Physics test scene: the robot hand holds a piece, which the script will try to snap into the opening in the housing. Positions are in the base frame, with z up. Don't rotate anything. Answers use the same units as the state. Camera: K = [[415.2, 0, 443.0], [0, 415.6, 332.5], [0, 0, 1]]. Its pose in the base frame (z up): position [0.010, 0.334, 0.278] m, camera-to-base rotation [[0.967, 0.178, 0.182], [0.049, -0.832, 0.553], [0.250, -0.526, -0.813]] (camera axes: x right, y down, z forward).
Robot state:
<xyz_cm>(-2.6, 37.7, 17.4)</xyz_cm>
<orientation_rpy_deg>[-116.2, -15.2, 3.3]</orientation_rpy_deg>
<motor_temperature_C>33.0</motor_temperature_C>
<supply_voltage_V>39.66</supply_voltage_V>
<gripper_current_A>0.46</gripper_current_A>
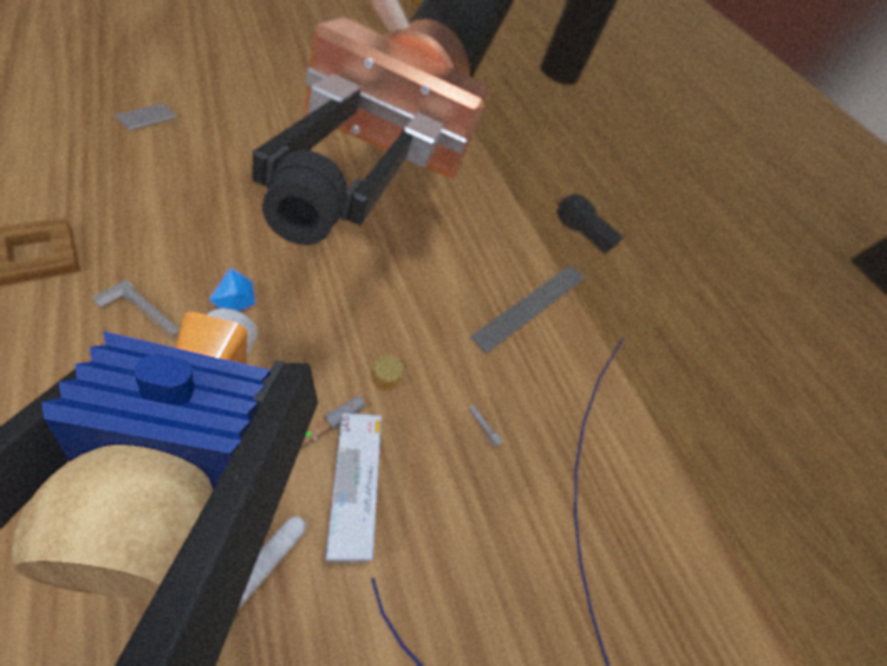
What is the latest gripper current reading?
0.46 A

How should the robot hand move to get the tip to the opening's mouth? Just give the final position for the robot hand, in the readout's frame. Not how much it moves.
(-2.0, 42.8, 17.1)
